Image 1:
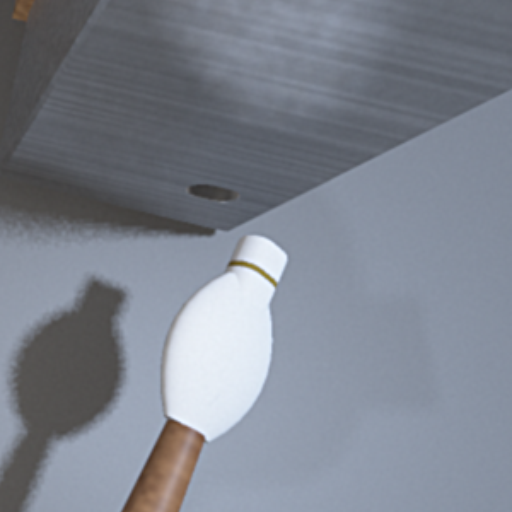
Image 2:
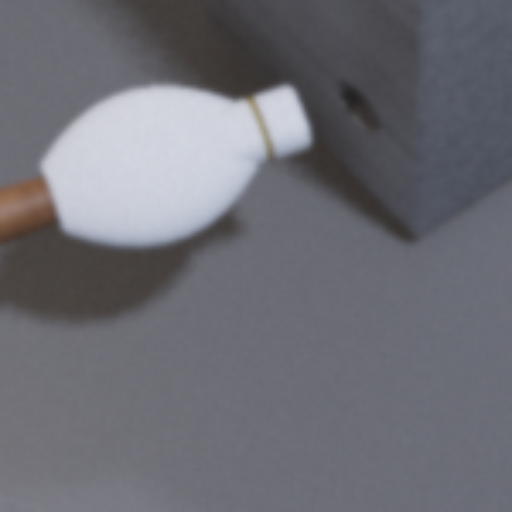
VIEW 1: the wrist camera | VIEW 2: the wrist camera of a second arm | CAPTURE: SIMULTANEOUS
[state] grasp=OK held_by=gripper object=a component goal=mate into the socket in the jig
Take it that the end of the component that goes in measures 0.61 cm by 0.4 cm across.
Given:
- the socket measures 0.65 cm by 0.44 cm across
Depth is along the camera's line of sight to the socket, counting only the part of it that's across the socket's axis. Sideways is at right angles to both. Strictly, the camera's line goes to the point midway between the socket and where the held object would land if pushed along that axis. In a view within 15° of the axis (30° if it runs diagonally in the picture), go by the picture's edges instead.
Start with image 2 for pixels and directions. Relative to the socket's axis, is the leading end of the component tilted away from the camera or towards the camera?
towards
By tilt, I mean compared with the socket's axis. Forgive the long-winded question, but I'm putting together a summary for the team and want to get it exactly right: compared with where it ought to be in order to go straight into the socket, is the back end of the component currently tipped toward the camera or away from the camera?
Away
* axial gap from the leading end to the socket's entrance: 0.0092 m
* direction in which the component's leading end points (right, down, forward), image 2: [0.93, -0.30, 0.23]
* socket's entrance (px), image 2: (359, 107)
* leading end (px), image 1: (263, 248)
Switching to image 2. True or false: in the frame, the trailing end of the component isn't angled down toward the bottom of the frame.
True
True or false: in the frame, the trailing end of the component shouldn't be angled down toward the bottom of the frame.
False
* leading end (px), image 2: (298, 116)
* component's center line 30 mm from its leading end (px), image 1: (162, 483)
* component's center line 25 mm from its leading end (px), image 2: (35, 204)
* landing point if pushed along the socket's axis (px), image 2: (377, 68)
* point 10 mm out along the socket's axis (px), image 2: (276, 158)
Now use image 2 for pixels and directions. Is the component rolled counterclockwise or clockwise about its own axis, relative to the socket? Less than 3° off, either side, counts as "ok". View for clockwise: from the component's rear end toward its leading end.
clockwise
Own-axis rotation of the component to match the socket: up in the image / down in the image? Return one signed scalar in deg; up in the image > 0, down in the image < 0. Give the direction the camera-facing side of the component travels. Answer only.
22.3
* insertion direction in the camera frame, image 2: [0.80, -0.47, 0.38]
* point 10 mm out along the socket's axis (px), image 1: (202, 265)
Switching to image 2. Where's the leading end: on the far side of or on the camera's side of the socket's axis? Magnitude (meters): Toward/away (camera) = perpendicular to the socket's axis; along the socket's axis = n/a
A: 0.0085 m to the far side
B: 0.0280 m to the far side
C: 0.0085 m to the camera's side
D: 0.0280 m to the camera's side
C
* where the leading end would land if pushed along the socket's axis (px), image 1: (271, 175)
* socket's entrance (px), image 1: (212, 193)
